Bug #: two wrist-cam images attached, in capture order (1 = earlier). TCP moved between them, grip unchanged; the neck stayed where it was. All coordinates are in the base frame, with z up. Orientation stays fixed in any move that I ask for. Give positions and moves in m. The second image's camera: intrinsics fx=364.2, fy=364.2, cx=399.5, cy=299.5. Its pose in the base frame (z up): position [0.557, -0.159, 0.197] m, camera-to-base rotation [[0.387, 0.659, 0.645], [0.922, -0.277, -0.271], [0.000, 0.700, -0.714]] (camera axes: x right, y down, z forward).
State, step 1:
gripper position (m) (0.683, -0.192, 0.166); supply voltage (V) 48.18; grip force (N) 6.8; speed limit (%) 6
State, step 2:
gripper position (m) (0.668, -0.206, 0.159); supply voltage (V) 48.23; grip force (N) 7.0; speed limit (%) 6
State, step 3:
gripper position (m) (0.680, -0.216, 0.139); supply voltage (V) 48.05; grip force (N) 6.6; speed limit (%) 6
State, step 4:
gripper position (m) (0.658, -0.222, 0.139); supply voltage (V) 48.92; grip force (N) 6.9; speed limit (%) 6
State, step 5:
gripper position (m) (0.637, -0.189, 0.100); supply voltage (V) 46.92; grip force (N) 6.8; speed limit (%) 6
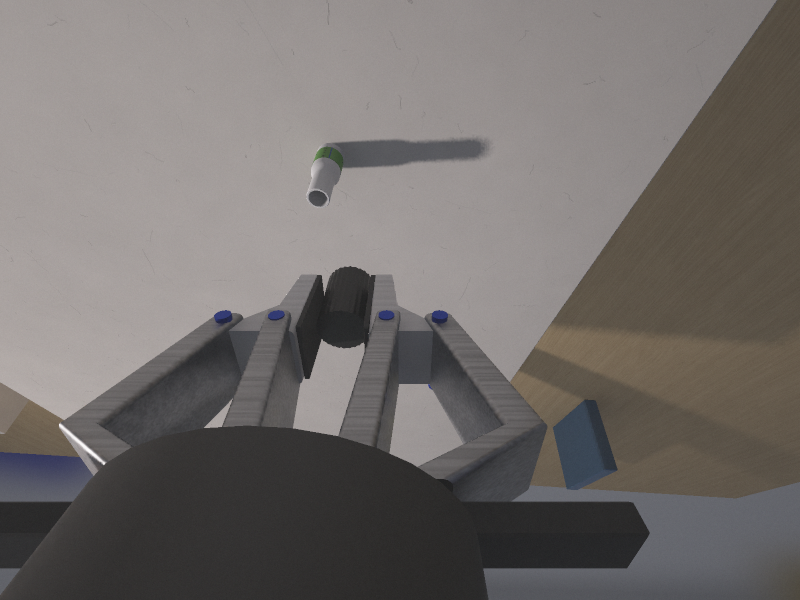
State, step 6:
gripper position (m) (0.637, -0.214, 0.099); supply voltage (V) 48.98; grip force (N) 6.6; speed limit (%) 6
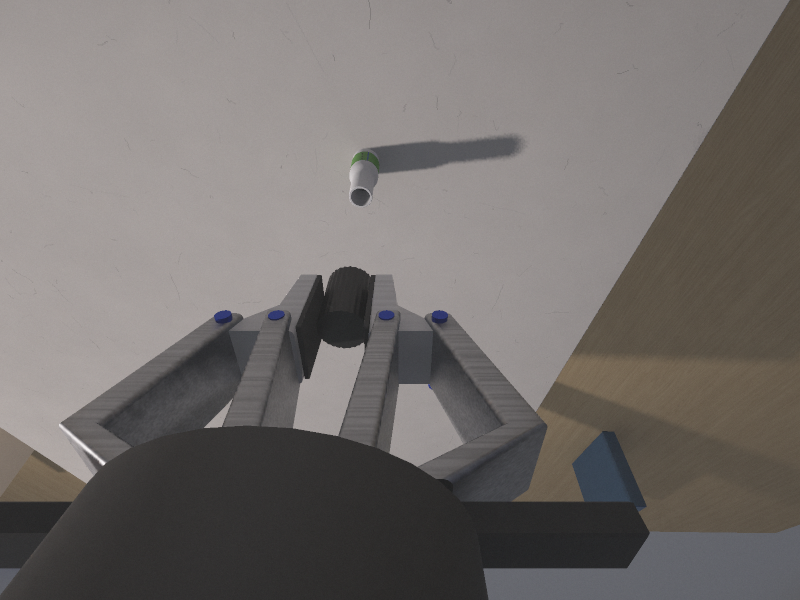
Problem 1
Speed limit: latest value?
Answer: 6%

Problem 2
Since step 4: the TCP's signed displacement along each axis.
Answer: (-0.021, 0.008, -0.040)

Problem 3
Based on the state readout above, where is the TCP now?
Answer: (0.637, -0.214, 0.099)
